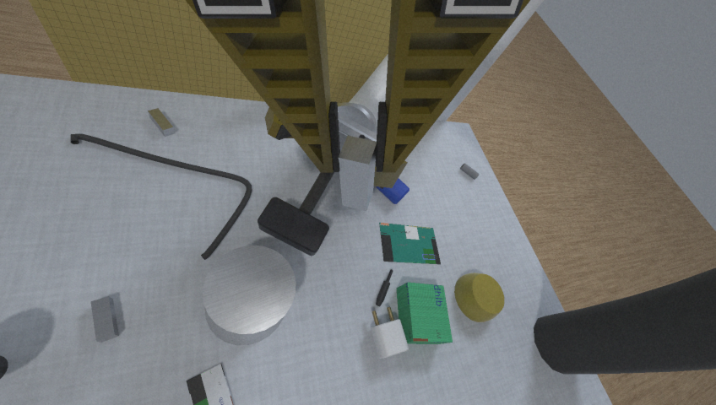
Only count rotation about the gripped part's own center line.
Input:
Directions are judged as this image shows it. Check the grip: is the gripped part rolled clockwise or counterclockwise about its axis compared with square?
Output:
clockwise

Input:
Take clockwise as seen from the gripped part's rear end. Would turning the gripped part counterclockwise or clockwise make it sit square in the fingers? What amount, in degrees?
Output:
counterclockwise, 16°

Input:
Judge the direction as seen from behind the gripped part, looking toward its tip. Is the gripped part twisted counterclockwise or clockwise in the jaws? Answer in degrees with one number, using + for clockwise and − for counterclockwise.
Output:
16

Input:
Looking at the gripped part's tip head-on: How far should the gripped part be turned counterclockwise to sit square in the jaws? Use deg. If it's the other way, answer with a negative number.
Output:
-16
